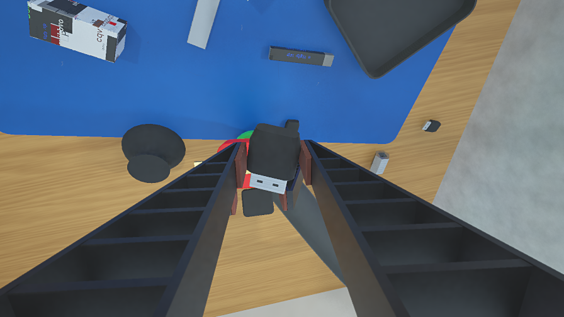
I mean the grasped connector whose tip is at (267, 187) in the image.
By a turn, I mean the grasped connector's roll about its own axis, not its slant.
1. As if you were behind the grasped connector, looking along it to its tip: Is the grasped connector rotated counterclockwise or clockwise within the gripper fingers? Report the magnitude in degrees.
clockwise, 12°
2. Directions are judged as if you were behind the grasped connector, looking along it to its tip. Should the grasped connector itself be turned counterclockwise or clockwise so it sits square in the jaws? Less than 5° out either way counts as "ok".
counterclockwise
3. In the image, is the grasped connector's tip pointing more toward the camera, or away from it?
away
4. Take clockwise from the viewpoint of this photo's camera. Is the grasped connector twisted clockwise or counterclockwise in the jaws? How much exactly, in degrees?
clockwise, 12°
